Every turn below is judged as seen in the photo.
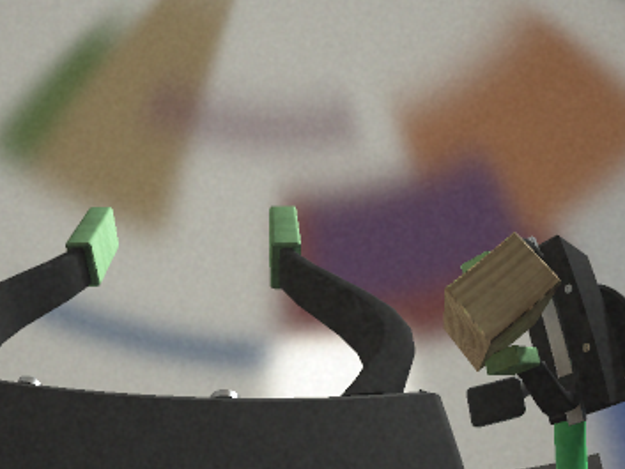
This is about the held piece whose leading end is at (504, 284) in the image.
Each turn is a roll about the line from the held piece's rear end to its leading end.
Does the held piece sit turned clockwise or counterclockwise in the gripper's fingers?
counterclockwise
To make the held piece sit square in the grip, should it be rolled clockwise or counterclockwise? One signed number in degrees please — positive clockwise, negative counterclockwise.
25
